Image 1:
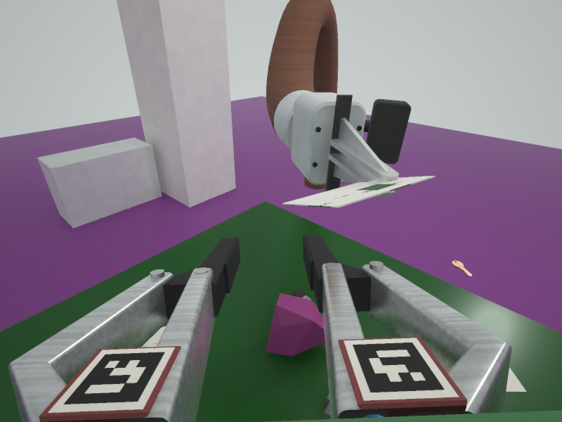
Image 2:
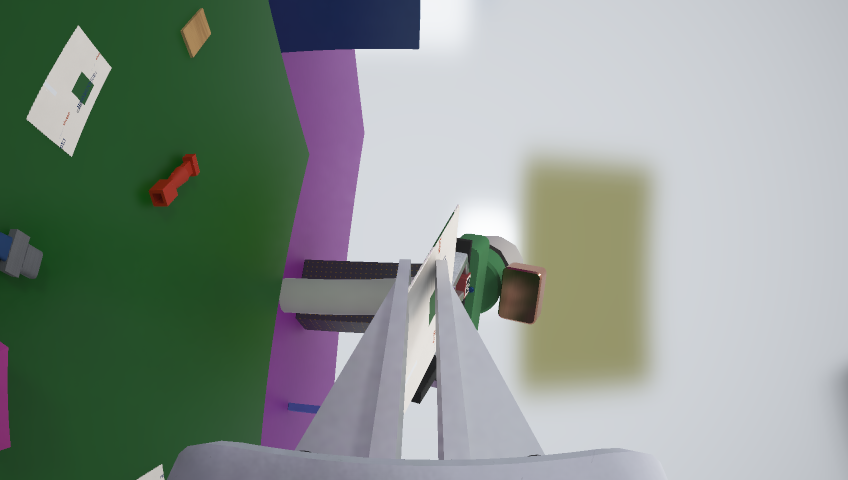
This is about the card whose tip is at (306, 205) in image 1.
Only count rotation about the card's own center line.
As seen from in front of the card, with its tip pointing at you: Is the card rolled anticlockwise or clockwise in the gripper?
anticlockwise
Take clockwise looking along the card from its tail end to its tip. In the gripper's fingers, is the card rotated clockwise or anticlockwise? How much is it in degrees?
clockwise, 23 degrees
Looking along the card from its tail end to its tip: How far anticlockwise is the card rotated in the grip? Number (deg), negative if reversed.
-23
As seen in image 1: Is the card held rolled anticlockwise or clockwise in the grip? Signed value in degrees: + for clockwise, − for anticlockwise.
-23
